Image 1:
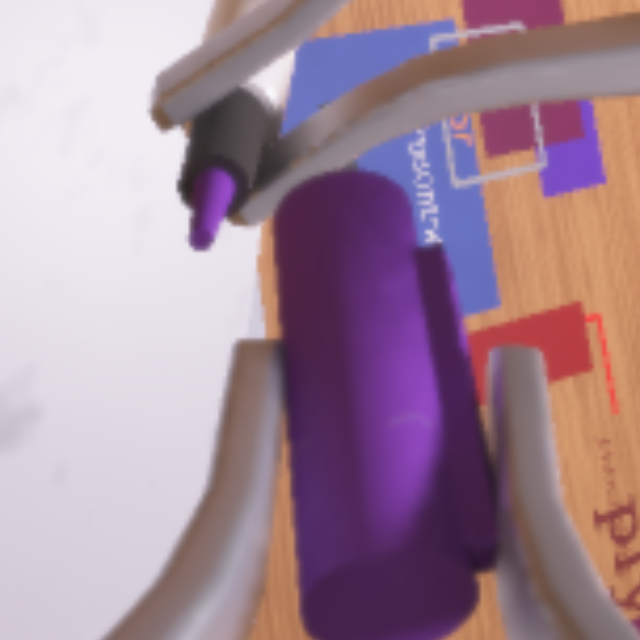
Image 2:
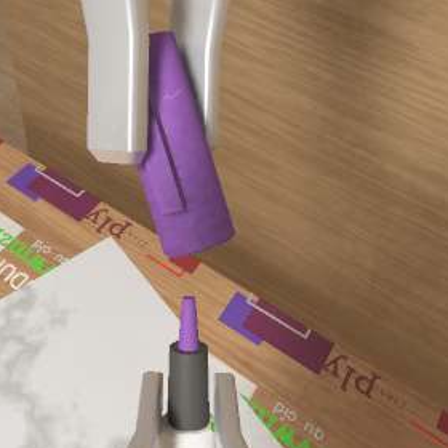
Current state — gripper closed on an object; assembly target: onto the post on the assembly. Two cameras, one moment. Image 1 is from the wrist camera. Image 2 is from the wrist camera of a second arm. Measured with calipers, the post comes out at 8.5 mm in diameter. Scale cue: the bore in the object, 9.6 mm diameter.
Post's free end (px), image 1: (200, 240)
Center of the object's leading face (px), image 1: (342, 217)
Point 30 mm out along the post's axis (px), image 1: (148, 452)
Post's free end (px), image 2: (188, 297)
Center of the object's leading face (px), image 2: (200, 244)
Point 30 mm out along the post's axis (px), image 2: (189, 145)
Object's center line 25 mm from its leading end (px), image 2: (155, 98)
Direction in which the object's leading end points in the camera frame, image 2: [0.29, 0.96, 0.00]
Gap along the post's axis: 15 mm
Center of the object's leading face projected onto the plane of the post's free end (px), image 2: (199, 332)
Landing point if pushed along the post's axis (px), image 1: (349, 135)

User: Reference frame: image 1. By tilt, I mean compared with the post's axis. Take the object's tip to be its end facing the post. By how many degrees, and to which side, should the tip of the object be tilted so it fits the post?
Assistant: 10.4° to the right

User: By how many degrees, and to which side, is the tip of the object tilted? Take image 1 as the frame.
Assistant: 10.4° to the left

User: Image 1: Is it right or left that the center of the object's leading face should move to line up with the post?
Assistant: Left

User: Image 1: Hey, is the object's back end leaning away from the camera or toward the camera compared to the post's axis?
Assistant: Away

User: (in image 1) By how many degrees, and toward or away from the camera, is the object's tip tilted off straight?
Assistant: 14.3 degrees, toward the camera.

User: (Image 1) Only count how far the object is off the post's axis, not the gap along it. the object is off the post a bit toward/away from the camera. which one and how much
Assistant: toward, 14 mm

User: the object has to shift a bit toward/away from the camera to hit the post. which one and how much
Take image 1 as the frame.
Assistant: away, 14 mm
